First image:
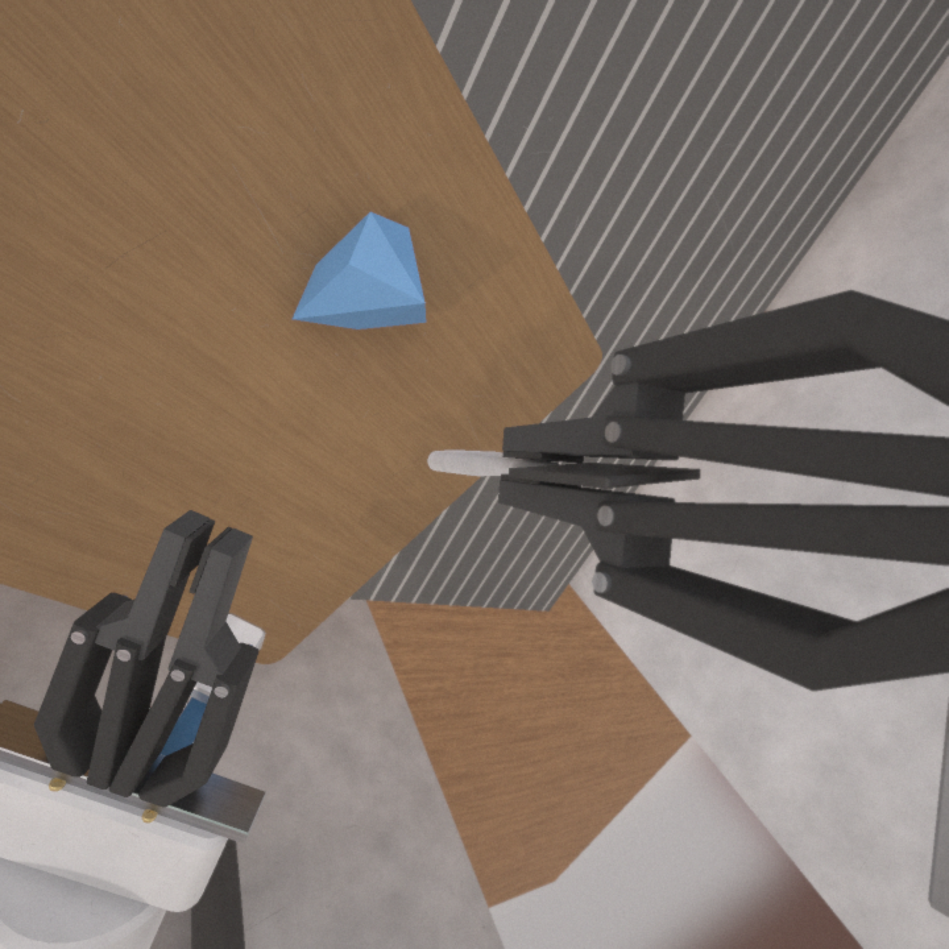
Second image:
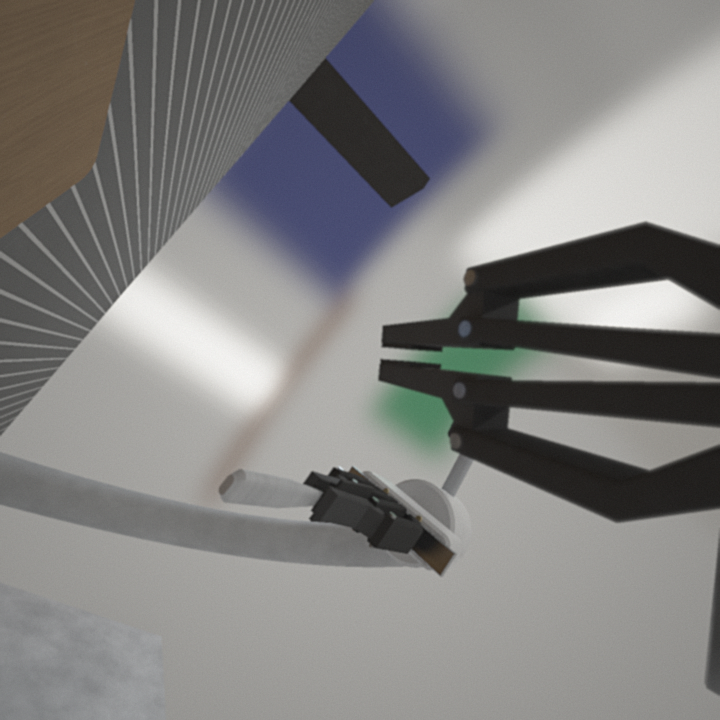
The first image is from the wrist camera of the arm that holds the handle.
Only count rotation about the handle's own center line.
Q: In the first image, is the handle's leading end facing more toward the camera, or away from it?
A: away
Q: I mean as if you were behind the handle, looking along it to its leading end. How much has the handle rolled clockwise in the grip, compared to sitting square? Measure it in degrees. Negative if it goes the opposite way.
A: -7
